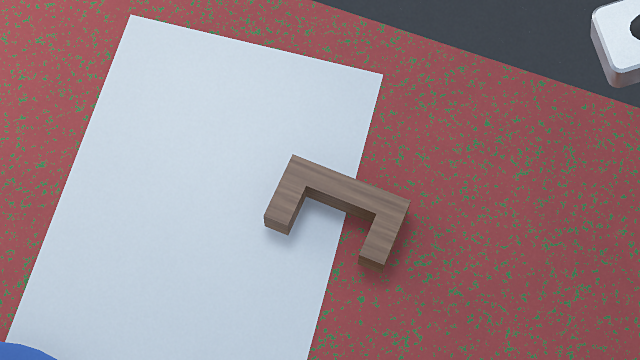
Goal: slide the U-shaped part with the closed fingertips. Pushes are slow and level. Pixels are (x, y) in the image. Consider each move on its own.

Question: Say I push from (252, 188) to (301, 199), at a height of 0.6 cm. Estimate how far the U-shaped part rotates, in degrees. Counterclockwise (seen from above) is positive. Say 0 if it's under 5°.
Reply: 0

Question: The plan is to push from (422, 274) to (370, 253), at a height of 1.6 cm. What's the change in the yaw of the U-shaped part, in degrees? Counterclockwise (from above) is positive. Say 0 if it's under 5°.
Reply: -10

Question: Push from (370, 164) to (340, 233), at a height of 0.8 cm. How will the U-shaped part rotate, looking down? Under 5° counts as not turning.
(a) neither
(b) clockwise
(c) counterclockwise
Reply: b
